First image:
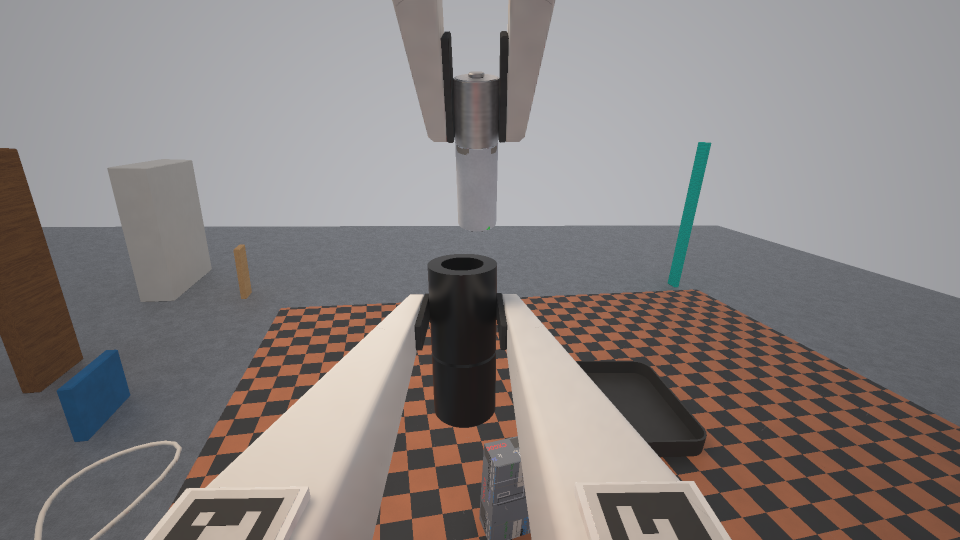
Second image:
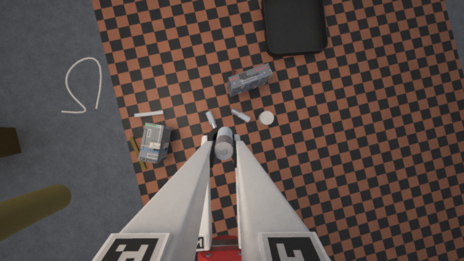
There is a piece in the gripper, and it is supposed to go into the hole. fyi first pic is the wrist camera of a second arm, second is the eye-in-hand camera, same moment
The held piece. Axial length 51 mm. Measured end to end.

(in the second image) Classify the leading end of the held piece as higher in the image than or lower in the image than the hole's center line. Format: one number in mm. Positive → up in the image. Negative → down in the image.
5.5

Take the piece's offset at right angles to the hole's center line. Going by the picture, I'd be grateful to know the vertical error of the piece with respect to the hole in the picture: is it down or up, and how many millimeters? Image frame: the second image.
Up, 5.5 mm

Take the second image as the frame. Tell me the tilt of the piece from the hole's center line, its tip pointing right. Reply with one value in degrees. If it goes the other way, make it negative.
-1

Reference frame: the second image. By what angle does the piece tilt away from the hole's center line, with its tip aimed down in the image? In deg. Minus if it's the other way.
-16

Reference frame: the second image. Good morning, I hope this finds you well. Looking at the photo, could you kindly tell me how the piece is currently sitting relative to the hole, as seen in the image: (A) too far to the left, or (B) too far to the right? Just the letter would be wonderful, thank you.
B

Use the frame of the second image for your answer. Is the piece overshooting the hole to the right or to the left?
right
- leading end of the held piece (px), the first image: [477, 223]
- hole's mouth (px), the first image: [462, 263]
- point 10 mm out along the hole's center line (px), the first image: [461, 237]
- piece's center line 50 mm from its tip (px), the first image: [476, 77]
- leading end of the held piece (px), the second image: [225, 133]
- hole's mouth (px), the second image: [220, 138]
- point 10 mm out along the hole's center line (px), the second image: [219, 139]
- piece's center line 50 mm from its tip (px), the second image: [223, 151]
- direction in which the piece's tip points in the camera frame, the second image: [-0.02, -0.25, 0.97]
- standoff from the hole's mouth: 14.3 mm
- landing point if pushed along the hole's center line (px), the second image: [225, 133]
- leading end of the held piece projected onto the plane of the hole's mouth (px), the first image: [477, 259]
